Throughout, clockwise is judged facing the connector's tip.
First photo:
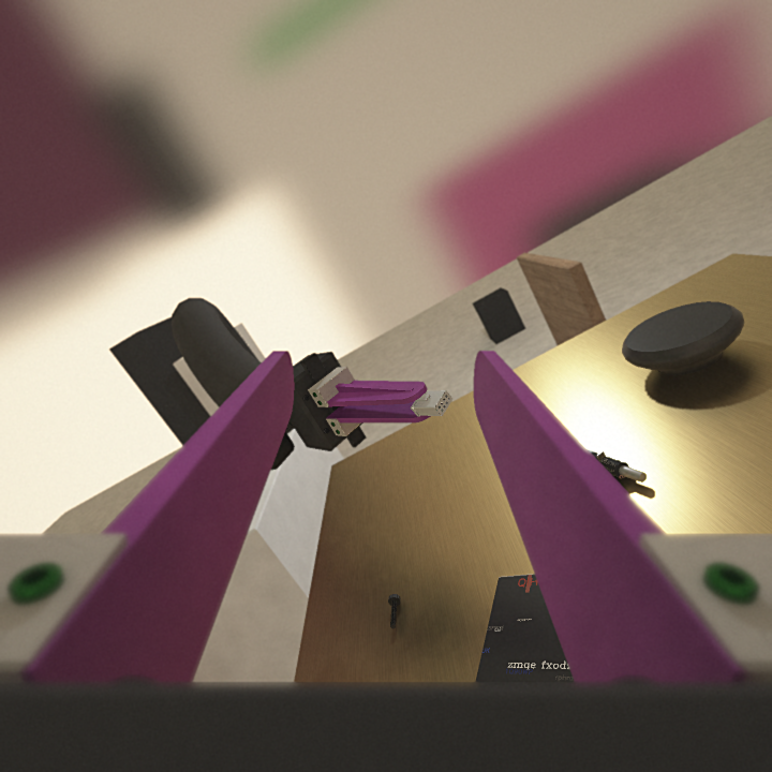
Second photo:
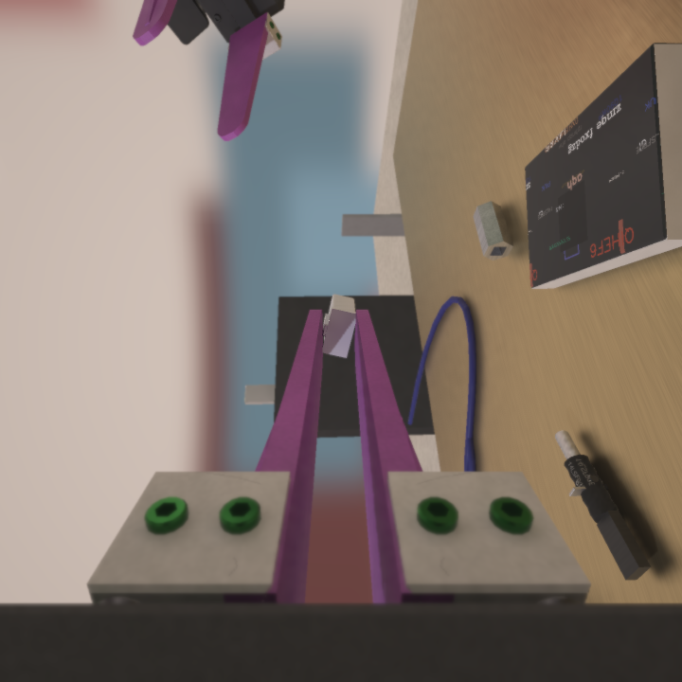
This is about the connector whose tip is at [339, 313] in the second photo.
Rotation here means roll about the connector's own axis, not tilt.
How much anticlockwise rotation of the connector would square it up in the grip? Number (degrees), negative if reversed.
-13
